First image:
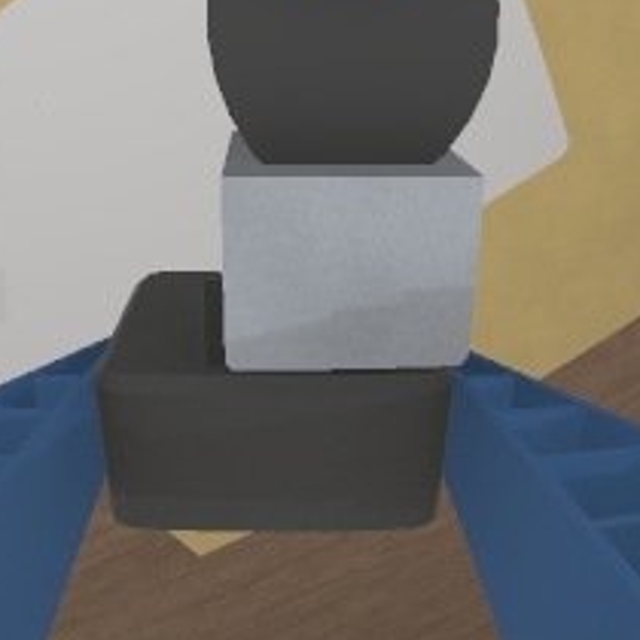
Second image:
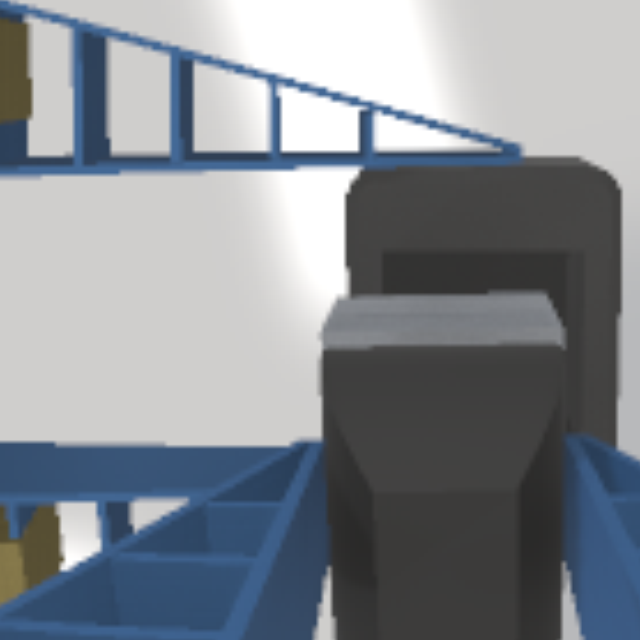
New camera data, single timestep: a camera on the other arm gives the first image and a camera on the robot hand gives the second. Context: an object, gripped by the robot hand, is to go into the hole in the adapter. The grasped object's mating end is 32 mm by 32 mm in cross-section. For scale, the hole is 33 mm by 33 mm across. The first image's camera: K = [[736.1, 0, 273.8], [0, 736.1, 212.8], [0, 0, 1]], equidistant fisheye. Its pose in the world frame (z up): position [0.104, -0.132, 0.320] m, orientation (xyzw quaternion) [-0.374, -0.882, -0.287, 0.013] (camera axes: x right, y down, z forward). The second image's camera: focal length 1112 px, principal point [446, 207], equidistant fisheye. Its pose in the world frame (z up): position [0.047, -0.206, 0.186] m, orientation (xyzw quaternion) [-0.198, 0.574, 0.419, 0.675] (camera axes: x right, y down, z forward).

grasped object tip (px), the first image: [337, 321]
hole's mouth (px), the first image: [298, 318]
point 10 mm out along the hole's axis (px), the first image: [298, 258]
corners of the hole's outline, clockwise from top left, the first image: [203, 280], [386, 279], [419, 364], [182, 366]
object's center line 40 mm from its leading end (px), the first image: [343, 50]
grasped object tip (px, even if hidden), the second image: [443, 392]
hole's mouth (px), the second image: [479, 354]
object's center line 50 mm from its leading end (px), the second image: [445, 511]
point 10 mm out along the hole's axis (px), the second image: [481, 370]
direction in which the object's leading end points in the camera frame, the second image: [-0.01, -0.11, 0.99]
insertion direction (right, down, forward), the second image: [-0.01, -0.11, 0.99]
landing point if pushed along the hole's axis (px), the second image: [443, 388]
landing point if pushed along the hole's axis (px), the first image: [336, 333]
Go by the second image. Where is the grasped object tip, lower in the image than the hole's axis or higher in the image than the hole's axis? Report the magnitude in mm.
lower, 6 mm
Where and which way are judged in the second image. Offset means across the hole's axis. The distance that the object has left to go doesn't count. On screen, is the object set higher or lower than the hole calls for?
lower
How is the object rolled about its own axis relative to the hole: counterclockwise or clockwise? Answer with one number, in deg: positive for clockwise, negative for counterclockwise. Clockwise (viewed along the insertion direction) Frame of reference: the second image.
-0.8
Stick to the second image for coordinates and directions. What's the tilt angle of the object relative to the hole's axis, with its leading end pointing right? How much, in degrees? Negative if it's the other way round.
0.0
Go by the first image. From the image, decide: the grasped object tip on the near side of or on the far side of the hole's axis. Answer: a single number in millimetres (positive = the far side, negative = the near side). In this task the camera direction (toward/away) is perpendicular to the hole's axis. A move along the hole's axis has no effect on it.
-5
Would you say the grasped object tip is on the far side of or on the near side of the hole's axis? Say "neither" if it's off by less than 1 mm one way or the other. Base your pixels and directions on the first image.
near side
